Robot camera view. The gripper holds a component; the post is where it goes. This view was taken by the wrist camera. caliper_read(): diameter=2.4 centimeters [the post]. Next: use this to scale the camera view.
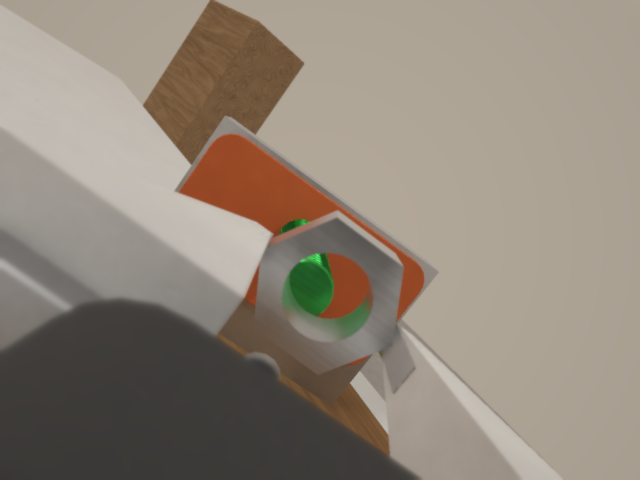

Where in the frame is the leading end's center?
(329, 280)

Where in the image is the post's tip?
(301, 290)

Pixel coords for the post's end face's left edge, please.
(271, 293)

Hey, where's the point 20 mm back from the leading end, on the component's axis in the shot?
(327, 297)

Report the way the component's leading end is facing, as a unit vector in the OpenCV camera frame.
[0.06, -0.15, 0.99]

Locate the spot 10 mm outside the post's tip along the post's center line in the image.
(302, 299)

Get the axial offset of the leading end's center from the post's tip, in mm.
21.5 mm

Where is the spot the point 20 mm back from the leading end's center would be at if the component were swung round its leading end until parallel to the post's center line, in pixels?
(333, 302)

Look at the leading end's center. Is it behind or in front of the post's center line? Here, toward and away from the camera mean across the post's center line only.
In front

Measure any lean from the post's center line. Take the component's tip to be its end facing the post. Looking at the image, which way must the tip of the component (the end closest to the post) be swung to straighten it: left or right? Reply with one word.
left

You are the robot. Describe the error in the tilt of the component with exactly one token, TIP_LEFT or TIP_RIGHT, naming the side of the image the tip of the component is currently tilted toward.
TIP_RIGHT

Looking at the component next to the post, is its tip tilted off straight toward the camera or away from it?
Its tip is tilted off away from the camera.

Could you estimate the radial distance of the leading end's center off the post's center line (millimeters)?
13.3 mm
